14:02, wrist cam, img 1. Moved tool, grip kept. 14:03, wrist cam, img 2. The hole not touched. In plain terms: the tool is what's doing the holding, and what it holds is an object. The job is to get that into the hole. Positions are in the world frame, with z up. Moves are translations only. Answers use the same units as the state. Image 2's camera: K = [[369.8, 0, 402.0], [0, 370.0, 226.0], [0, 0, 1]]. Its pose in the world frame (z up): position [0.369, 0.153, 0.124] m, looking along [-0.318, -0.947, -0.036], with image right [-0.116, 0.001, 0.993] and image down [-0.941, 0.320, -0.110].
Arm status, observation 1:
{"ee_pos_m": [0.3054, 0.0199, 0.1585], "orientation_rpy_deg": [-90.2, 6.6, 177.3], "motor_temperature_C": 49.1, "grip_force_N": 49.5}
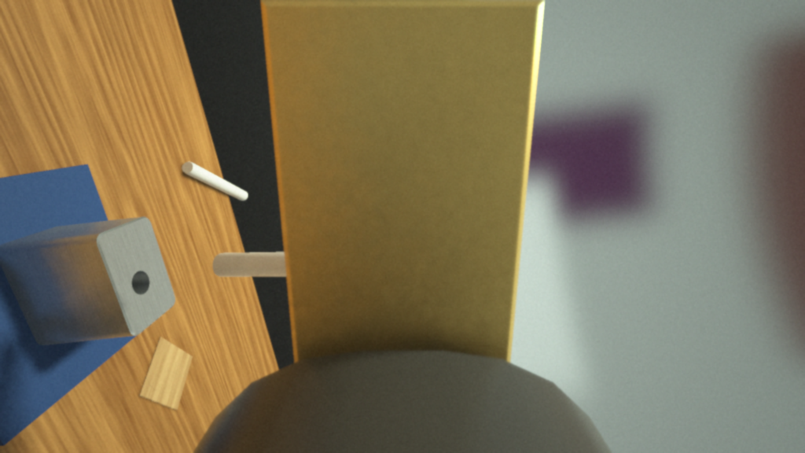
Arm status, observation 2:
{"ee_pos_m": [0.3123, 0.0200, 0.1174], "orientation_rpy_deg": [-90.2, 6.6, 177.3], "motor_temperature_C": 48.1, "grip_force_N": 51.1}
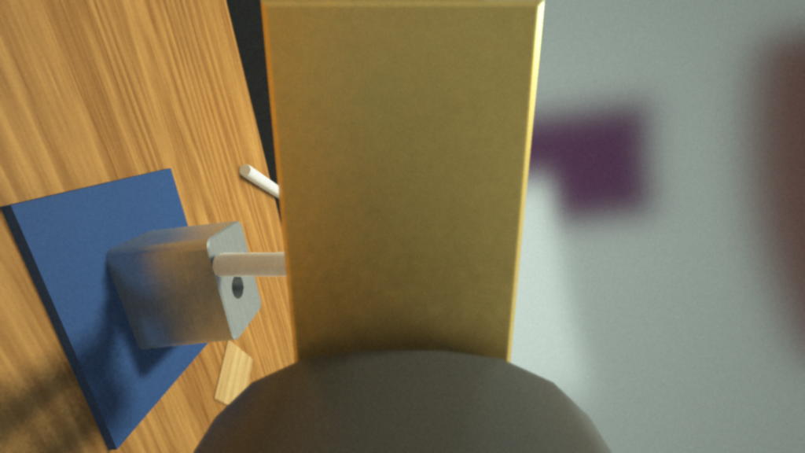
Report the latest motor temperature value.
48.1 C
